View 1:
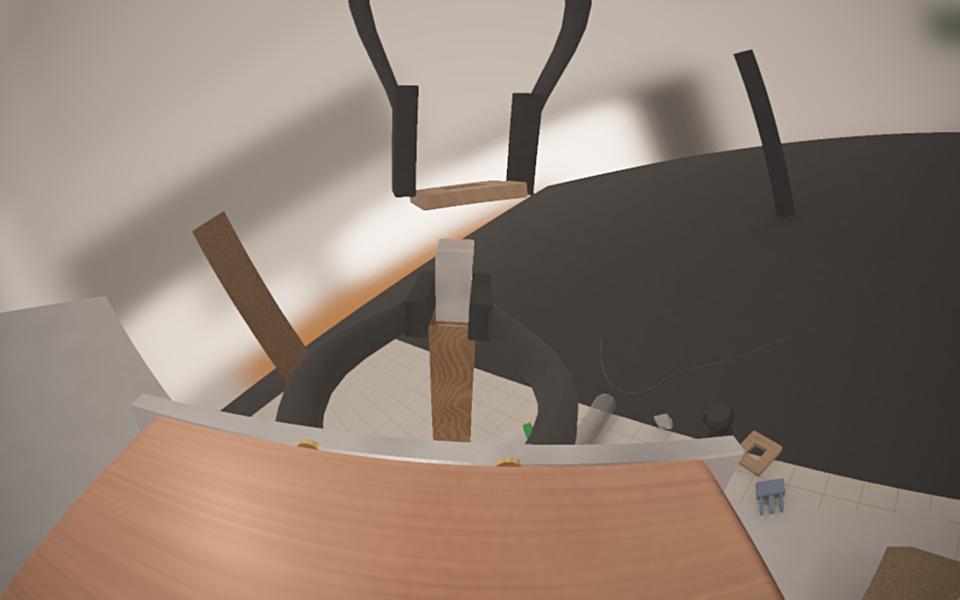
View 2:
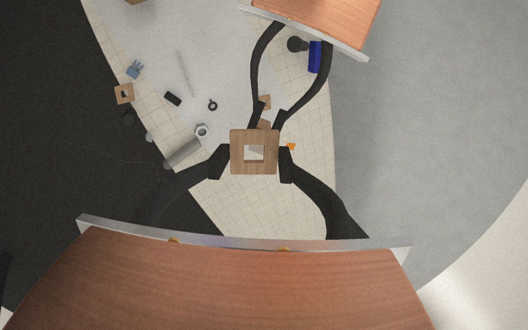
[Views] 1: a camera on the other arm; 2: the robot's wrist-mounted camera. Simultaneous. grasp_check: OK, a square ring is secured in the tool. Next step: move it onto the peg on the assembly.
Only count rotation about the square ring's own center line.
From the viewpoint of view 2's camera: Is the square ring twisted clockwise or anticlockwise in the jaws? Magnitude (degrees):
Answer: 1° clockwise
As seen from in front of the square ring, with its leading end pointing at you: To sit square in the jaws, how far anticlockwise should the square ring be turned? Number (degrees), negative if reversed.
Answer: -1
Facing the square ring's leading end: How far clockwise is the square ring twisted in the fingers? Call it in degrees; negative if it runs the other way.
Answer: -1
